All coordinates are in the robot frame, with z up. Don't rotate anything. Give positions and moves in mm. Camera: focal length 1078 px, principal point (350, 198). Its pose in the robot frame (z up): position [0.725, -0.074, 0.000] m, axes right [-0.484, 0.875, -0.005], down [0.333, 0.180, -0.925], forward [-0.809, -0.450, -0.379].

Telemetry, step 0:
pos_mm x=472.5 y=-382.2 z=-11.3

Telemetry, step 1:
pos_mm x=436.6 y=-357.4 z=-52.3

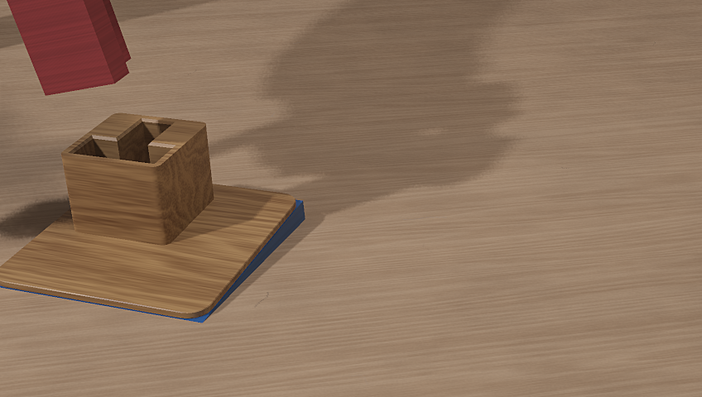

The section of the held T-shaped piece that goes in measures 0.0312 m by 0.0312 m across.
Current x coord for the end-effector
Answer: 436.6 mm

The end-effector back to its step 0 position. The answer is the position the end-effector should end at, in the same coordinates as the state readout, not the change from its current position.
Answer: x=472.5 y=-382.2 z=-11.3

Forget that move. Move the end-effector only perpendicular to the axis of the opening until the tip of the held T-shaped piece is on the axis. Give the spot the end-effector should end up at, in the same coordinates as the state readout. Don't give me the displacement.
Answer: x=429.1 y=-351.8 z=-51.7
